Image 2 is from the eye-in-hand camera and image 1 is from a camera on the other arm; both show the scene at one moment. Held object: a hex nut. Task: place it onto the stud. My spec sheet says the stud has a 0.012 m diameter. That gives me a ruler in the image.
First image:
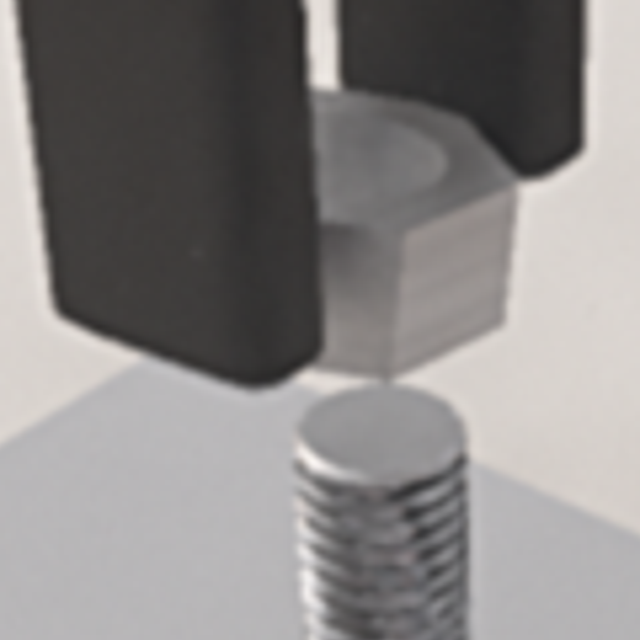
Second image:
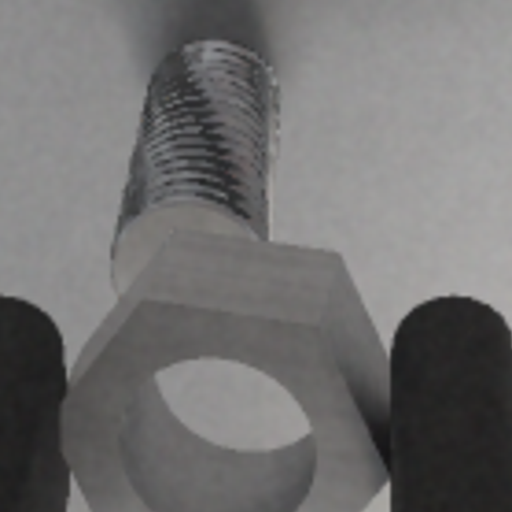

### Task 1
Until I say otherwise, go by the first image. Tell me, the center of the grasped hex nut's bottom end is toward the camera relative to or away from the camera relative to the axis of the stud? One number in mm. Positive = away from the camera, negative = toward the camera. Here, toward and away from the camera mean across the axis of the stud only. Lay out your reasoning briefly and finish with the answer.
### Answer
The first image: leading end at (330, 301), stud at (380, 427)
The second image: leading end at (245, 366), stud at (188, 273)
Let g be the gap along the axis, d the offset away from the first image's camera, and s the offset to the right in the first image
s ≈ -2.8 mm
In the first image it looks 8.1 mm out along the axis: 0.83 g + 0.56 d + 0.01 s = 8.1
In the second image it looks 4.8 mm across the axis (right is positive): -0.7 d - 0.71 s = 4.8
Solving: g = 12.5 mm, d = -4.0 mm
So: -4.0
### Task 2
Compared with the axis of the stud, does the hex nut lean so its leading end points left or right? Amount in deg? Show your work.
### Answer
Leading end at (330, 301)
10 mm back along its center line: (341, 156)
If it were straight, that would be at (322, 161)
The difference has a component of 18.8 px right
At about 16.52 px/mm, that's 18.8 / 16.52 = 1.1 mm
Its back end leans asin(1.1 / 10) = 6° that way, so its leading end points left
So: left, 6°
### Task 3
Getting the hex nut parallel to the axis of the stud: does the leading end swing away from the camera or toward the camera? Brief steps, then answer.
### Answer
Leading end at (330, 301)
10 mm back along its center line: (341, 156)
If it were straight, that would be at (322, 161)
The difference has a component of 5.5 px away from the camera
At about 7.89 px/mm, that's 5.5 / 7.89 = 0.7 mm
Its back end leans asin(0.7 / 10) = 4° that way, so its leading end points toward the camera
So: away
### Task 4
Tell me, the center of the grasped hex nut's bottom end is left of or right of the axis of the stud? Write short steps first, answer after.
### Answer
Leading end at (330, 301), stud at (380, 427)
Gap along the axis ≈ 12.4 mm
Pushed straight on, it lands at (339, 463)
Its miss has a component of 42.3 px left
Scale that way ≈ 15.18 px/mm
Offset = 42.3 / 15.18 = 2.8 mm
So: left
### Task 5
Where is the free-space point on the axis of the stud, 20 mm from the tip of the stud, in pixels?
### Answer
(368, 164)
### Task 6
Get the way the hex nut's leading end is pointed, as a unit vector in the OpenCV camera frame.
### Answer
[-0.14, 0.85, 0.51]
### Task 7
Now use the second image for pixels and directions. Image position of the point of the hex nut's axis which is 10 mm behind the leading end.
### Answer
(217, 448)
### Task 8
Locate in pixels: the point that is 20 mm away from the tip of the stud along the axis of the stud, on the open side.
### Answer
(164, 434)
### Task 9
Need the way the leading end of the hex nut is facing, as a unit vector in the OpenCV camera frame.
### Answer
[0.12, -0.23, 0.96]
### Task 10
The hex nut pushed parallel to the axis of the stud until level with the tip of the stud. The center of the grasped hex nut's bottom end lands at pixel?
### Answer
(254, 271)
